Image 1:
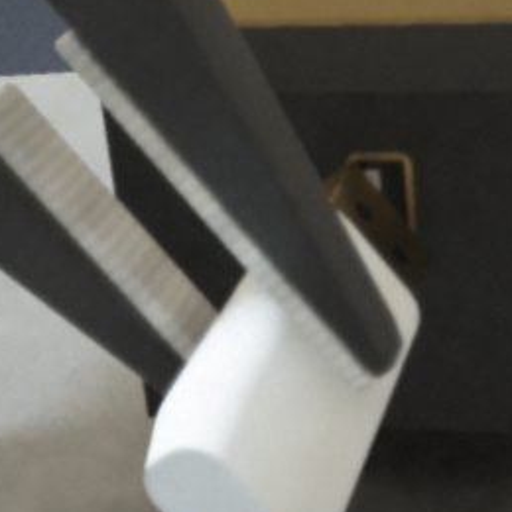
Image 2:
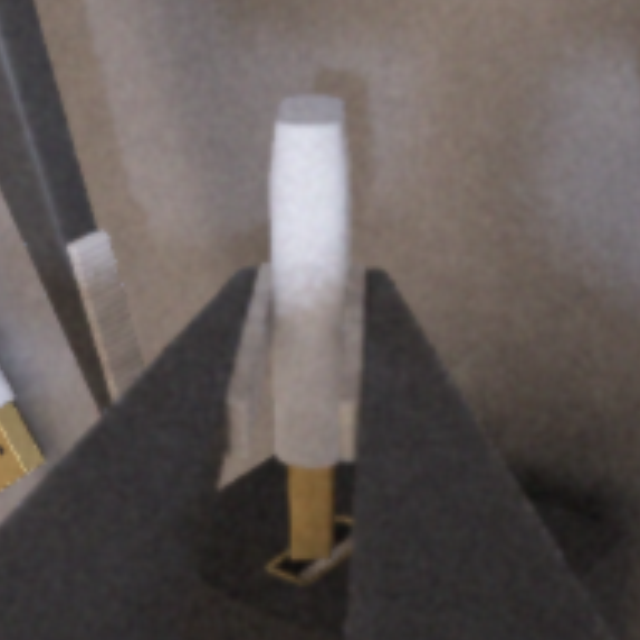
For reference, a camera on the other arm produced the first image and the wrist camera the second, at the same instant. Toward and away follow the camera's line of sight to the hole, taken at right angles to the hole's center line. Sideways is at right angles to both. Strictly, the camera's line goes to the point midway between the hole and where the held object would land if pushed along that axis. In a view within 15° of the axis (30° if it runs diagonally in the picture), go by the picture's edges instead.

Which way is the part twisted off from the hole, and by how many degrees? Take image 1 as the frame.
Counterclockwise, 35.4°
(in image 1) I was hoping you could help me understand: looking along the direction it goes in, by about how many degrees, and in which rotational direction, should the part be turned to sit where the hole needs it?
35.4° clockwise
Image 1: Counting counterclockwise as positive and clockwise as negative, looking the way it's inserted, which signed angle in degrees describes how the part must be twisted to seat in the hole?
-35.4°
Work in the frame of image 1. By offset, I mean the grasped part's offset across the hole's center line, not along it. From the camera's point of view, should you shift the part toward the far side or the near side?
The far side
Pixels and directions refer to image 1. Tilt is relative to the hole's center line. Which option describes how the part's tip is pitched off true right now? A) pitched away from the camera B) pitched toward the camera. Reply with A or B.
B
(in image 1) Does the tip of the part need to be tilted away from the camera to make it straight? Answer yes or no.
yes
